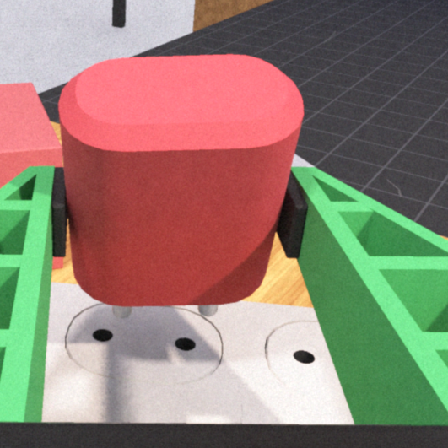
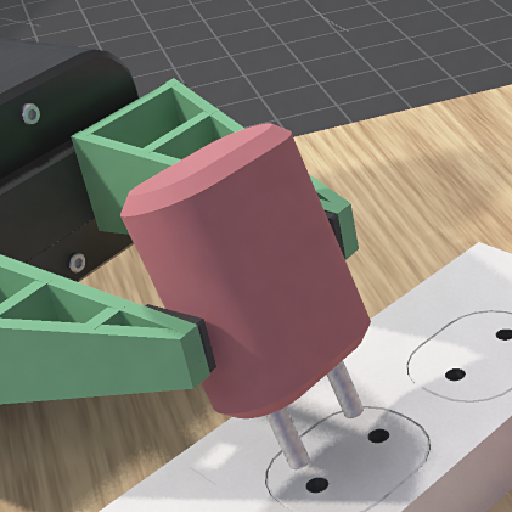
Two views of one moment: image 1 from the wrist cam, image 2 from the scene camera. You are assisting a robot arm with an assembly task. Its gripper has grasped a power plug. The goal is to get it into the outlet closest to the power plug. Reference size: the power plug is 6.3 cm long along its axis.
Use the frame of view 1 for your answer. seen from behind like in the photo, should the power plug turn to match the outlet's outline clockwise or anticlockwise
clockwise

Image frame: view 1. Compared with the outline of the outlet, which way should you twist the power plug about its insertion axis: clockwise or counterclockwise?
Twist it clockwise.

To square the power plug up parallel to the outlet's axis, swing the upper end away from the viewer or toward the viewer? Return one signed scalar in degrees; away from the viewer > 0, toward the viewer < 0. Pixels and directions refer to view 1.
+21

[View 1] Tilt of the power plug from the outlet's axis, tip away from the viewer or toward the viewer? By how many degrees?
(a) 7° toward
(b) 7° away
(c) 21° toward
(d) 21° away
d
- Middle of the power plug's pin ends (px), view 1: (164,310)
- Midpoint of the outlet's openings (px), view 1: (143,339)
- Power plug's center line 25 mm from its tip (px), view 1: (169,239)
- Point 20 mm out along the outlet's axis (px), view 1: (147,265)
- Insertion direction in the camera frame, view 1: [-0.01, 0.89, 0.45]
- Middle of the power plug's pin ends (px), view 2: (328,439)
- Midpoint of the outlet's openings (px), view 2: (348,459)
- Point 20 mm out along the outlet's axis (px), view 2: (336,385)
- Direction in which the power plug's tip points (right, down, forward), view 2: [0.35, 0.88, 0.32]
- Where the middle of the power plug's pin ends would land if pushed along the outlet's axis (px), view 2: (334,471)
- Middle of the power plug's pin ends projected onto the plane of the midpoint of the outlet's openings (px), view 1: (162,342)
